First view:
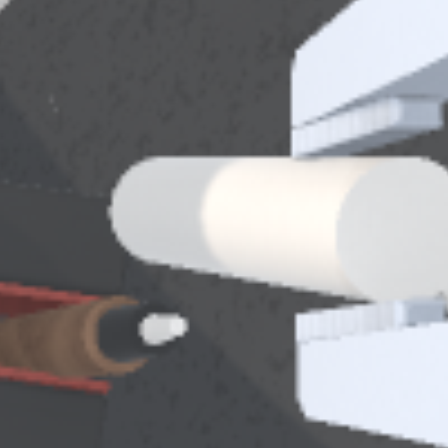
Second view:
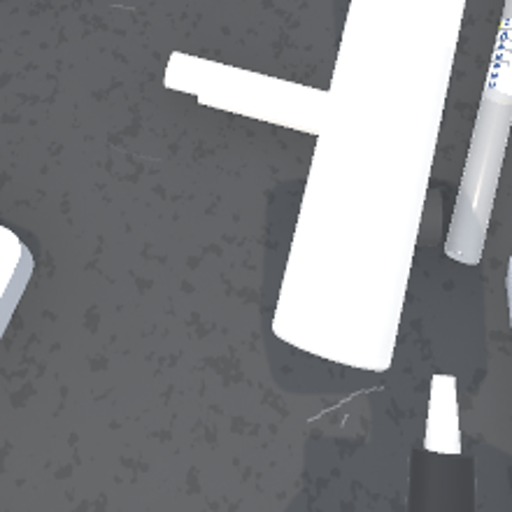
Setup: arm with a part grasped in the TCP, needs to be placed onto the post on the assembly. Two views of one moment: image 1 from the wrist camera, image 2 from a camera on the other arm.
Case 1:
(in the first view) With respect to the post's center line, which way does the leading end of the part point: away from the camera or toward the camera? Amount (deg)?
away, 8 degrees

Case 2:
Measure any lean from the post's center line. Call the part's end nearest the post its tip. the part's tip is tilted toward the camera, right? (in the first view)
no
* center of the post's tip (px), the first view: (178, 325)
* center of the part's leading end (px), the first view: (159, 210)
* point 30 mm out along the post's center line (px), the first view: (331, 302)
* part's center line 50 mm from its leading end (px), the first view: (382, 229)
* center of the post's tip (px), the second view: (443, 375)
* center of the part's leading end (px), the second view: (329, 349)
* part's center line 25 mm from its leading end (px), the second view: (394, 61)
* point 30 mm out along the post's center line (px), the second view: (448, 38)
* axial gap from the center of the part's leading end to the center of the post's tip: 1.4 mm
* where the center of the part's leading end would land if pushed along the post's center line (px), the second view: (328, 368)
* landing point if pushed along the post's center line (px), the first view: (153, 211)

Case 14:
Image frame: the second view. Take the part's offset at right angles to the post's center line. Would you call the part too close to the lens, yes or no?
Yes

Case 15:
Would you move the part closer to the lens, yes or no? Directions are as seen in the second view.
No
